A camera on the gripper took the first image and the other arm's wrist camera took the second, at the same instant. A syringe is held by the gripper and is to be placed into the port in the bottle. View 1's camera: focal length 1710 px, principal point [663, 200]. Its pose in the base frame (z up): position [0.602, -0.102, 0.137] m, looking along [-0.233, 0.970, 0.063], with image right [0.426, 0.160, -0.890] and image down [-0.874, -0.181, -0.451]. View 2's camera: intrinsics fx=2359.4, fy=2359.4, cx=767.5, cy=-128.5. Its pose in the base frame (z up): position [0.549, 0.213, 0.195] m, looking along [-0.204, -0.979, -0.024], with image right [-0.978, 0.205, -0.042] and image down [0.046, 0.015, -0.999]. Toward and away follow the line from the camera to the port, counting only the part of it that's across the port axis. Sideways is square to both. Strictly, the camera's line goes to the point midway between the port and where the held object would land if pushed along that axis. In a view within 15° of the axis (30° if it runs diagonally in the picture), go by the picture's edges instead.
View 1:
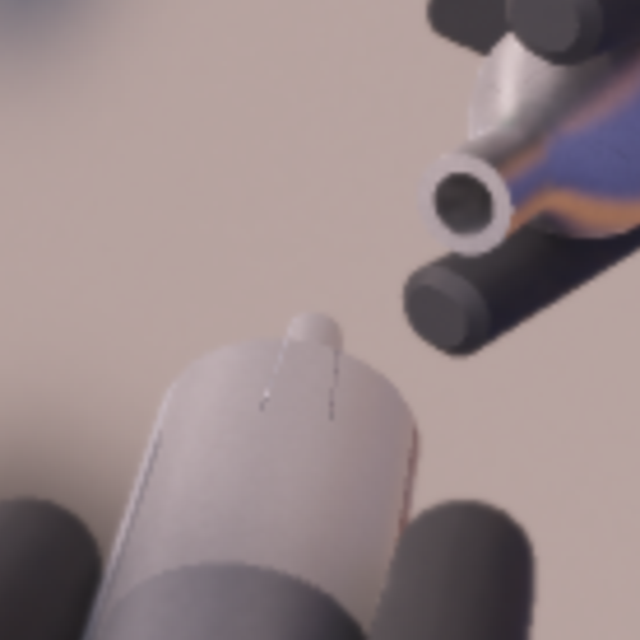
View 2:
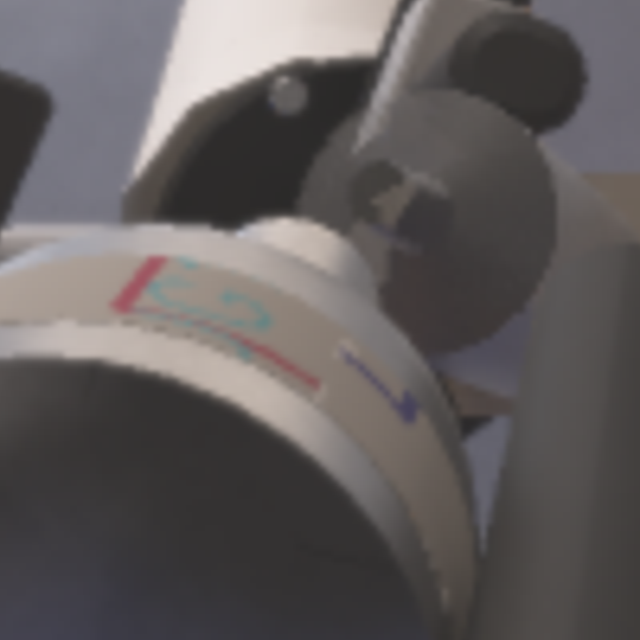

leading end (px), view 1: [315, 333]
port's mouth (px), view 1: [463, 204]
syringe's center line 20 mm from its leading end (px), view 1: [277, 493]
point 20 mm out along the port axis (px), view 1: [374, 265]
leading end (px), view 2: [378, 192]
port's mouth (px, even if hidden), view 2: [286, 310]
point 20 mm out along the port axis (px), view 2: [336, 219]
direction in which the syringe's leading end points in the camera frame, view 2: [-0.12, -0.29, -0.95]
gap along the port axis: 33.7 mm
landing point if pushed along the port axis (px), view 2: [303, 339]
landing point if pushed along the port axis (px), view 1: [475, 219]
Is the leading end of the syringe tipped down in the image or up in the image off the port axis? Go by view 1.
up
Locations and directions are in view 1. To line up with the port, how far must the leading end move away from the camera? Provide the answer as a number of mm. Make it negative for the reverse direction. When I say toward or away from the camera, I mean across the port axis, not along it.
0.1
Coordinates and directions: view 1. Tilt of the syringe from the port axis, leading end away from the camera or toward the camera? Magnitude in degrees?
away, 5°
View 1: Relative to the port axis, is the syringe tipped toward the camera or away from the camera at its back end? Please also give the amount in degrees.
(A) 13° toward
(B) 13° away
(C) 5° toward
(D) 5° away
C
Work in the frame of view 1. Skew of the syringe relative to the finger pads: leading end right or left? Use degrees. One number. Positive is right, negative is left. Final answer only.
0
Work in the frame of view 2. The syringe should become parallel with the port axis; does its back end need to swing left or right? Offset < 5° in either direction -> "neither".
left
